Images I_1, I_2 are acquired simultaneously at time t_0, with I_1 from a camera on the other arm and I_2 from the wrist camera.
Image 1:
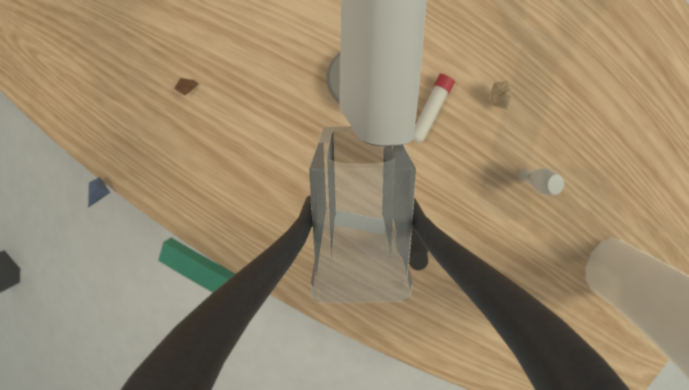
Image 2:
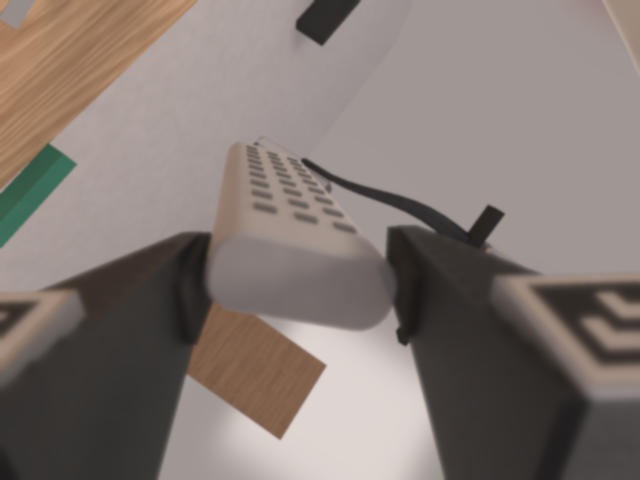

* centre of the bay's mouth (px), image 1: [360, 142]
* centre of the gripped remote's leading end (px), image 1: [373, 122]
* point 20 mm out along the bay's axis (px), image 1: [359, 71]
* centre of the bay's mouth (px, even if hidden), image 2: [283, 185]
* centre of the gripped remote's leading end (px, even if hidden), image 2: [265, 165]
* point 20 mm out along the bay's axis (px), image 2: [280, 192]
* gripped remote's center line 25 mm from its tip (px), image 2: [268, 175]
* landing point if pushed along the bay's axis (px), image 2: [265, 164]
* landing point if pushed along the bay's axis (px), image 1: [373, 132]
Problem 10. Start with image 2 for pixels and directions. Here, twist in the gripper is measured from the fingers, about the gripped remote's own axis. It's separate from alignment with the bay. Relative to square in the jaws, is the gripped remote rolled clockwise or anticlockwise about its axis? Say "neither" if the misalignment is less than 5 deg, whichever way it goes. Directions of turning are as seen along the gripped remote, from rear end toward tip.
clockwise
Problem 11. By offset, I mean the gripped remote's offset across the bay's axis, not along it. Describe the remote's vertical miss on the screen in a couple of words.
Too far up
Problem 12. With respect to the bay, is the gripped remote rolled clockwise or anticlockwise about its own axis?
anticlockwise
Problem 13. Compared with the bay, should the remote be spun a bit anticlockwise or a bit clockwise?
clockwise
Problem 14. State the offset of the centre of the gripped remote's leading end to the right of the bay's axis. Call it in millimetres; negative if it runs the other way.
-8.5
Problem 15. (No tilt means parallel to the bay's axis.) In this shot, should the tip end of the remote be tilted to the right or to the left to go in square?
It should be tilted to the right.
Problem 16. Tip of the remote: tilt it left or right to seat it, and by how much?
Right by 10°
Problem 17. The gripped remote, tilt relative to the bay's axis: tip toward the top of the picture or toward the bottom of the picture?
up
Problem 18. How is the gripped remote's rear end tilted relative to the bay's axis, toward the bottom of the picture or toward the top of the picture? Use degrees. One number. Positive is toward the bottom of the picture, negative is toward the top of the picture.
3
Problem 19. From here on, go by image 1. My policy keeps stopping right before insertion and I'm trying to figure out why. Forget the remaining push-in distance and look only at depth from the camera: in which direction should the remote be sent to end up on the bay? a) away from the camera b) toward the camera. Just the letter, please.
b
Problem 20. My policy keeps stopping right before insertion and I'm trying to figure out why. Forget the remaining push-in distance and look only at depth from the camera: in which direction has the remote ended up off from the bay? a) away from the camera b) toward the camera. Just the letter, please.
a
